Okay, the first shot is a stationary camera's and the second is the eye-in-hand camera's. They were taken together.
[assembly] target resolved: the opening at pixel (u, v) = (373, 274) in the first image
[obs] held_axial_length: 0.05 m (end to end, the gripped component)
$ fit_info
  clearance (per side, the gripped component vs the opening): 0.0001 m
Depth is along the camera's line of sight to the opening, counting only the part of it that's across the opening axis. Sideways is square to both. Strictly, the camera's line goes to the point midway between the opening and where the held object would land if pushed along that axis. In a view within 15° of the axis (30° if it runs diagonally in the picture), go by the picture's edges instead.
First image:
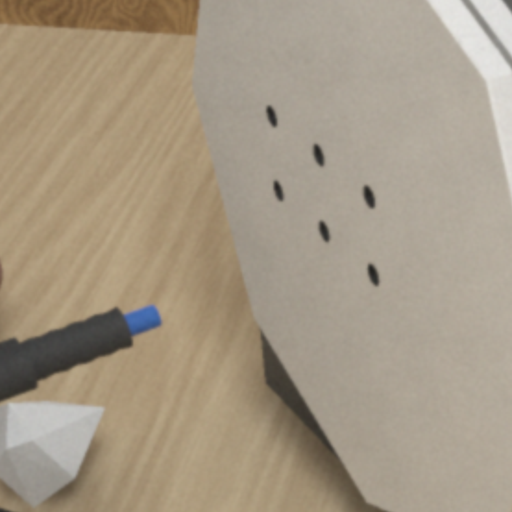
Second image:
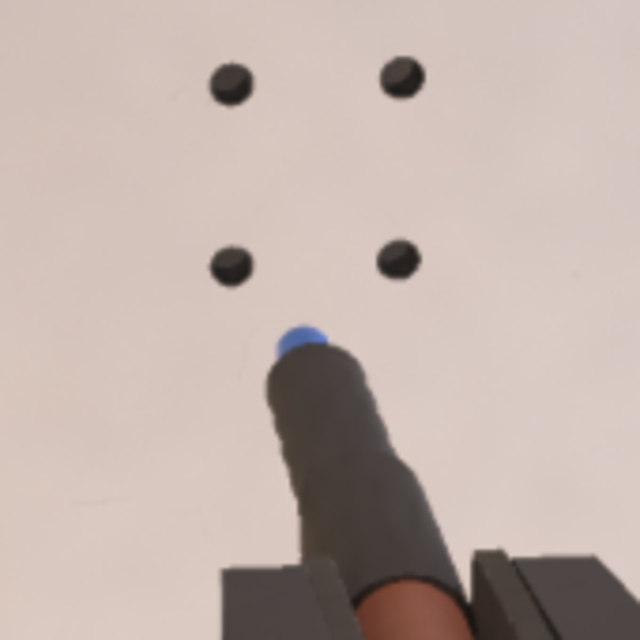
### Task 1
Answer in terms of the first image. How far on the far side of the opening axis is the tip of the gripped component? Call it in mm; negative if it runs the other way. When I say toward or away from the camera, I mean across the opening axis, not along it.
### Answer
8.7
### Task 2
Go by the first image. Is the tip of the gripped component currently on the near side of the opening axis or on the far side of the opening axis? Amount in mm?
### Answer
Far side, 8.7 mm
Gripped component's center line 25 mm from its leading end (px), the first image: (22, 363)
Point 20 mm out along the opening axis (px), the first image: (276, 307)
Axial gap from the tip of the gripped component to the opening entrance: 38.6 mm
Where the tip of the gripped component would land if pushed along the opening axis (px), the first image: (346, 253)
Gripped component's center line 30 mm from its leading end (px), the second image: (377, 569)
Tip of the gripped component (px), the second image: (303, 349)
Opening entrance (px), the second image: (232, 266)
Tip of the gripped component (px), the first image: (156, 315)
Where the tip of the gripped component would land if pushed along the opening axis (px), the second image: (225, 169)
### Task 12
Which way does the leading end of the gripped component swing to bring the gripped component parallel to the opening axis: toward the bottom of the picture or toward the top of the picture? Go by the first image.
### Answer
Down
